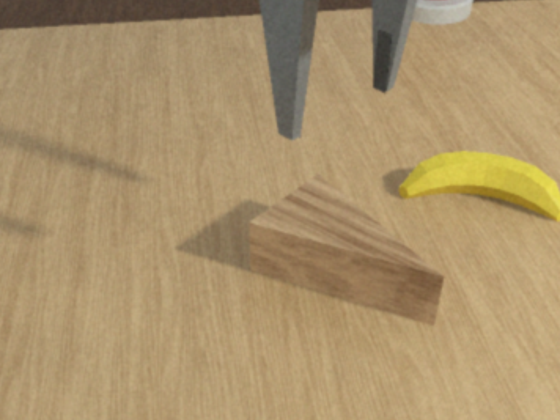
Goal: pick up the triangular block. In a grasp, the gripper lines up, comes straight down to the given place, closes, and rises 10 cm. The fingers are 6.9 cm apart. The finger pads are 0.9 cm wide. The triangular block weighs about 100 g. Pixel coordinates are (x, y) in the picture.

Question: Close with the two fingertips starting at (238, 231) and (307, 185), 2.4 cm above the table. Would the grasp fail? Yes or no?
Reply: Yes
